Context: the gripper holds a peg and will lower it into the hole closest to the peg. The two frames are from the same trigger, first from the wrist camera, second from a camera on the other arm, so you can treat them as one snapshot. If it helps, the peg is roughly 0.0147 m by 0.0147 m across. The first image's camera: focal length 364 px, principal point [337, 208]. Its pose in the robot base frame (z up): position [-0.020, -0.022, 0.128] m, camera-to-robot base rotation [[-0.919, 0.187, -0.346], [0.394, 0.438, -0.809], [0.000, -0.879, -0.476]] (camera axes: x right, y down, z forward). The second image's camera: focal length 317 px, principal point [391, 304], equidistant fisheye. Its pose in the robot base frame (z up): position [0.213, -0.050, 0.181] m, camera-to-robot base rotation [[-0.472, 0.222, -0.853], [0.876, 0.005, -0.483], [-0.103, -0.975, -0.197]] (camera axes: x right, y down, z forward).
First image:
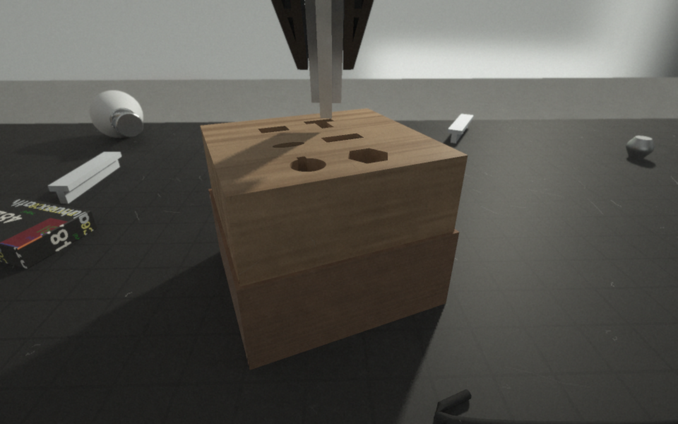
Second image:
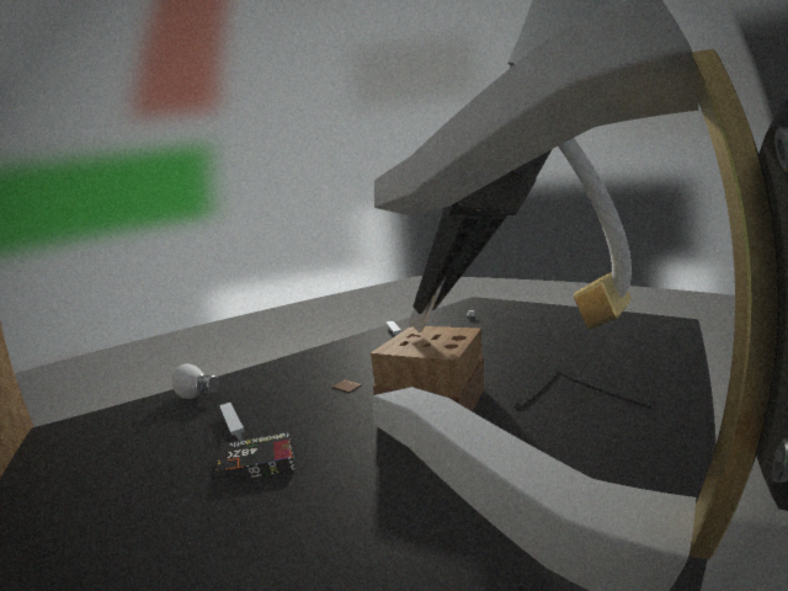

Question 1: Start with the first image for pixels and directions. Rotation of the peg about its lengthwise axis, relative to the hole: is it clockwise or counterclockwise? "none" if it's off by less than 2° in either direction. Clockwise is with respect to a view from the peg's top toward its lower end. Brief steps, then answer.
Across its lower end, its midline runs from [311, 107] to [341, 107]
Matched to the hole, that would run from [312, 111] to [340, 103]
So it's rolled about 23° clockwise
Answer: Clockwise
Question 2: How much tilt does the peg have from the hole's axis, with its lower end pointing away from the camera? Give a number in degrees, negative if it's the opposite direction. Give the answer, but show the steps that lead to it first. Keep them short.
If it were straight, the peg would be seen about 77° from end-on
It's seen about 44° from end-on
Its top leans 77 - 44 = 33° toward the camera, so its lower end points away from the camera
Answer: +33
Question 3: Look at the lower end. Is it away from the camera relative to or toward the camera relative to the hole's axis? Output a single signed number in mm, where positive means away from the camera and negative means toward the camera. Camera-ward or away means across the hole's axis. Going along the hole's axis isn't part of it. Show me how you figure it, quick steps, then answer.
The first image: lower end at [326, 107], hole at [322, 123]
The second image: lower end at [416, 327], hole at [414, 335]
Let g be the gap along the axis, d the offset away from the first image's camera, and s the offset to the right in the first image
s ≈ 2.1 mm
In the first image it looks 8.0 mm out along the axis: 0.96 g + 0.26 d = 8.0
In the second image it looks 2.7 mm across the axis (right is positive): -0.68 d + 0.73 s = 2.7
Solving: g = 8.8 mm, d = -1.7 mm
Answer: -1.7
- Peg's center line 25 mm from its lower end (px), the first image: [325, 65]
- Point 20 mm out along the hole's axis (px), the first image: [321, 82]
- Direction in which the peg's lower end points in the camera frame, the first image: [-0.01, 0.48, 0.88]
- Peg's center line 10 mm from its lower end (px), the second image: [419, 321]
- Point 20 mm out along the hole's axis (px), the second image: [413, 318]
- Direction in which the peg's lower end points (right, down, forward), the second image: [-0.26, 0.77, 0.58]
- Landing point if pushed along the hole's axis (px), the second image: [417, 335]
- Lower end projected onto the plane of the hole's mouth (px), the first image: [326, 124]
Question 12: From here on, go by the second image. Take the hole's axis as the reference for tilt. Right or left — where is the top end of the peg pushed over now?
It is pushed over to the right.
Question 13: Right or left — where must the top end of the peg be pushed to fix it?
It must be pushed to the left.
